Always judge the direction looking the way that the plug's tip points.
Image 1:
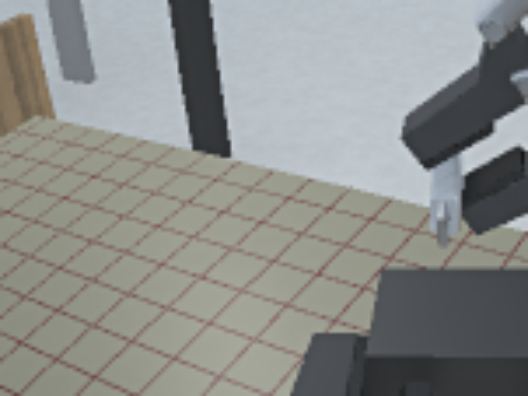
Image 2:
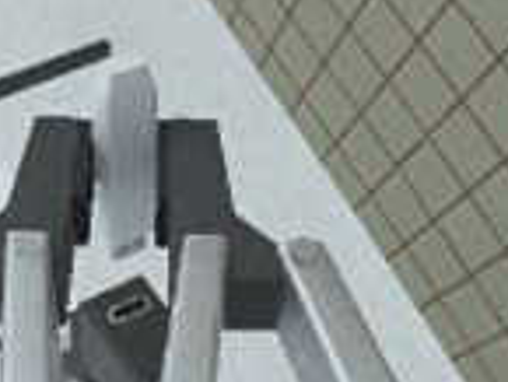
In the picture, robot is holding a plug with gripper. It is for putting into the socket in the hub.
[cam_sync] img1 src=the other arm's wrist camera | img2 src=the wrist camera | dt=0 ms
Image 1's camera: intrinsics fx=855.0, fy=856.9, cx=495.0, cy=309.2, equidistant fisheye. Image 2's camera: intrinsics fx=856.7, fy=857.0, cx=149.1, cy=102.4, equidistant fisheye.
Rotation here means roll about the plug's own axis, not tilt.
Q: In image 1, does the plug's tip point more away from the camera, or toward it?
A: toward
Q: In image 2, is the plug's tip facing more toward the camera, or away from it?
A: away
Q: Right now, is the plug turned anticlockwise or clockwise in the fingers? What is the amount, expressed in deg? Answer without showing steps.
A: anticlockwise, 31°
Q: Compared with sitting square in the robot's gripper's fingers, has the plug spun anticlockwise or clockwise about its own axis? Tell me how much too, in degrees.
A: anticlockwise, 31°
